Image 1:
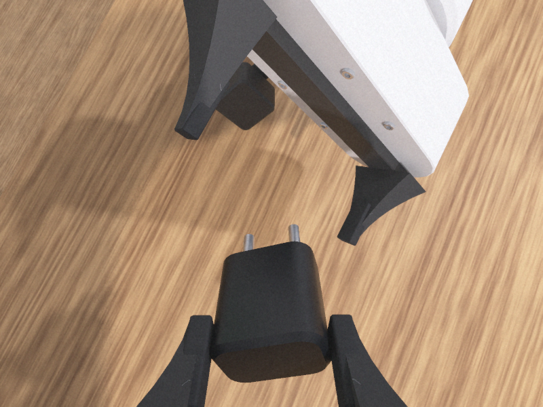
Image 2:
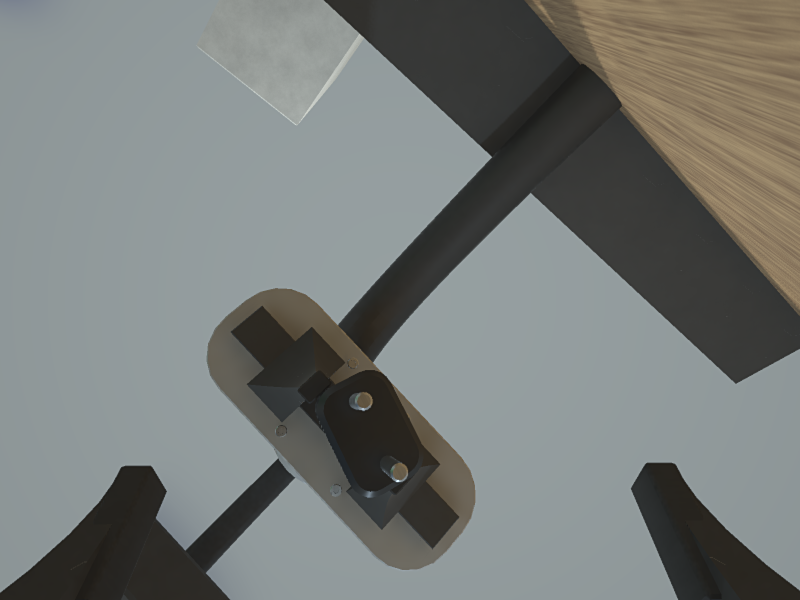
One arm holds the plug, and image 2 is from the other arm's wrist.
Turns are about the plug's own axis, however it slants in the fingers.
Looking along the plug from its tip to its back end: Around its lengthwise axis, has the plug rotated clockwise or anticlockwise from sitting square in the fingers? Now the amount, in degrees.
clockwise, 16°
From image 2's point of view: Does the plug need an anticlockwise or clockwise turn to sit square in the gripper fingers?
anticlockwise
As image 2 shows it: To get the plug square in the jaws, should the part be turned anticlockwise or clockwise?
anticlockwise
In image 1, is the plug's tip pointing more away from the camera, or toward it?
away
